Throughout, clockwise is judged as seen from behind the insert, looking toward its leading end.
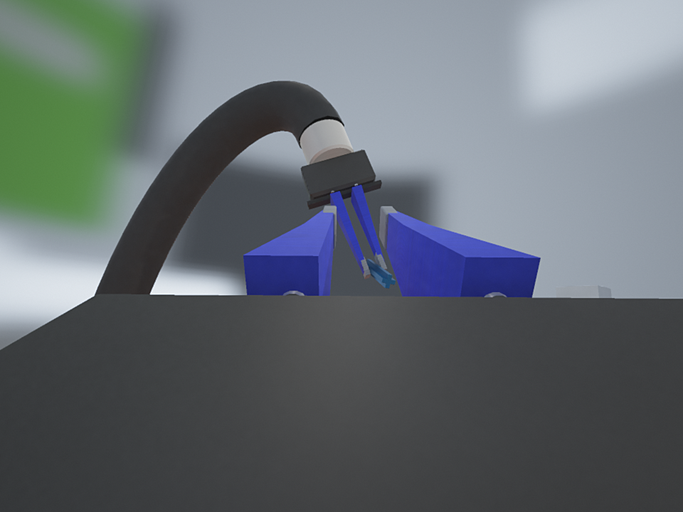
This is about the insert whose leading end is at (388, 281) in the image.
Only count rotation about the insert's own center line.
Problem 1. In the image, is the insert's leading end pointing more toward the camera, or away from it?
toward
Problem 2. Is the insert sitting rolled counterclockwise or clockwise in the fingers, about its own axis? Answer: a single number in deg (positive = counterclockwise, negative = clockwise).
29
